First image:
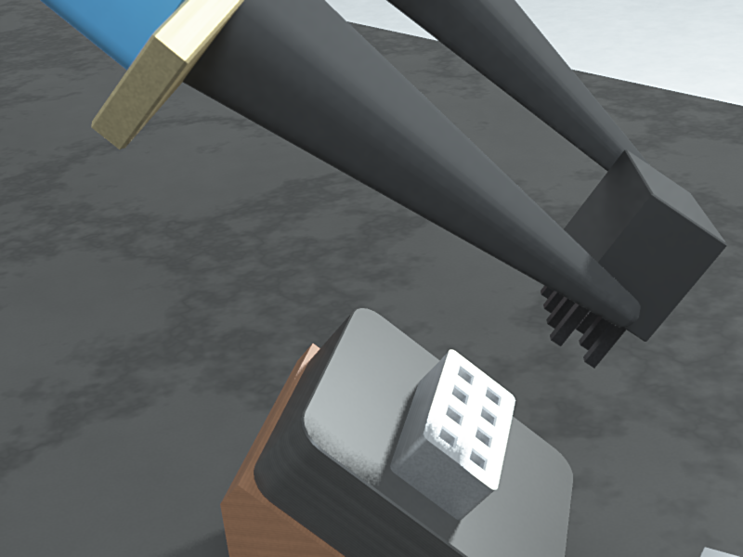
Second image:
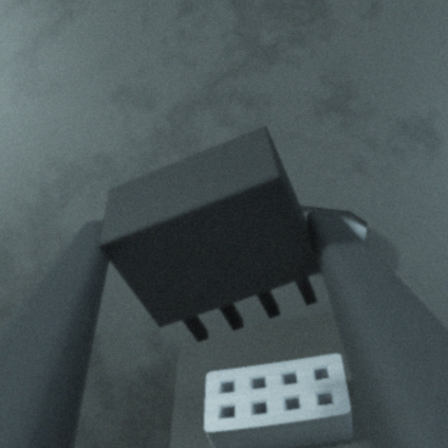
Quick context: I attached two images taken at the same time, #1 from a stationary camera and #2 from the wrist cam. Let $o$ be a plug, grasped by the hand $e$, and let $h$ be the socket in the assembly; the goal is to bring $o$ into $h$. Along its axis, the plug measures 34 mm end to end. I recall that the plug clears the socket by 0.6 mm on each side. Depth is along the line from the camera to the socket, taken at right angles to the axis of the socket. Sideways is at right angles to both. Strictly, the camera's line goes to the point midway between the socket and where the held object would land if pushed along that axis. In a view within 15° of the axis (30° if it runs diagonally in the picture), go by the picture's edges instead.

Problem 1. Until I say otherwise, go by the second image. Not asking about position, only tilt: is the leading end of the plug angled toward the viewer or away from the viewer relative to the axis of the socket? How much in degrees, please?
2.9 degrees away
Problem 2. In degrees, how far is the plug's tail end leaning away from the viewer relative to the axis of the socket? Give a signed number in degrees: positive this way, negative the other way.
-2.9
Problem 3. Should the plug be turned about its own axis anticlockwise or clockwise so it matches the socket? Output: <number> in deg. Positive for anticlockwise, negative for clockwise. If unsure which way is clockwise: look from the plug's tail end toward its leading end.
-3.4
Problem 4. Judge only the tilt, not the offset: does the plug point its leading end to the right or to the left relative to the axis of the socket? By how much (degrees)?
11.4 degrees right
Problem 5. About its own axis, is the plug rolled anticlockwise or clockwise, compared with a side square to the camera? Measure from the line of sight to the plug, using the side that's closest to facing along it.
clockwise
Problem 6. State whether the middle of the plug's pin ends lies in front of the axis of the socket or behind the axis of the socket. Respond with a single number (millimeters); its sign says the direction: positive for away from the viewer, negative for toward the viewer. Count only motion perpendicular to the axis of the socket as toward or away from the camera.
0
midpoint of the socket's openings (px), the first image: (472, 415)
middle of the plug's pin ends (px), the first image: (566, 327)
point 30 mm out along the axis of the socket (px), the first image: (563, 328)
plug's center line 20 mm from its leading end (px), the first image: (627, 250)
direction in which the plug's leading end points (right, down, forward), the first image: [-0.54, 0.77, 0.34]
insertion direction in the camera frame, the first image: [-0.57, 0.65, 0.50]
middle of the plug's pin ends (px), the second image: (254, 305)
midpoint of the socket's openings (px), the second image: (275, 392)
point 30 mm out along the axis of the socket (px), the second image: (254, 307)
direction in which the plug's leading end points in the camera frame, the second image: [0.39, 0.75, 0.53]
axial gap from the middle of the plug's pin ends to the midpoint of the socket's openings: 30 mm
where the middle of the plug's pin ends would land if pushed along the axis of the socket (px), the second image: (274, 391)
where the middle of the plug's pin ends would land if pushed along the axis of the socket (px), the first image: (473, 416)
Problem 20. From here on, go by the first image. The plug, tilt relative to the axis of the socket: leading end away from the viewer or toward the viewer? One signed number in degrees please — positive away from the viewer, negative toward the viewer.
-9.2
